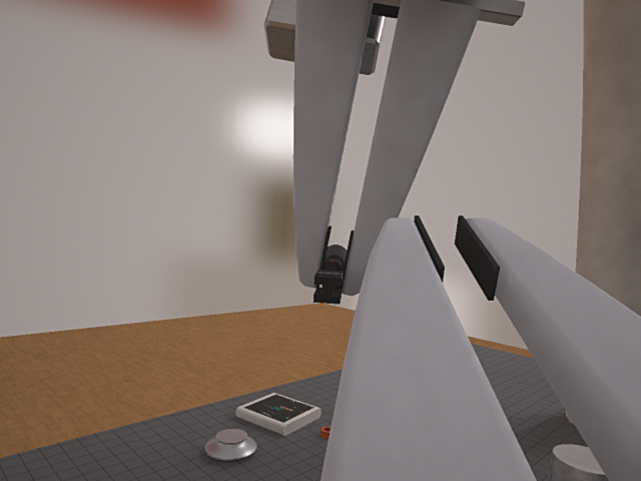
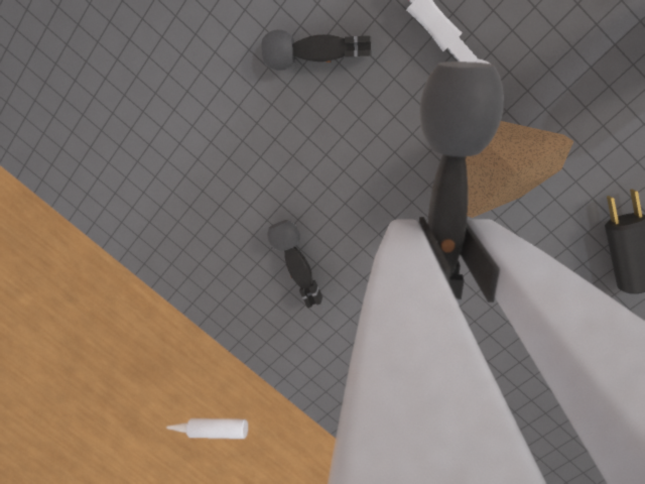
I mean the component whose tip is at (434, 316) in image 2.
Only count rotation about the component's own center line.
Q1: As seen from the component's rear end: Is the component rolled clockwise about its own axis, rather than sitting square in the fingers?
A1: Yes
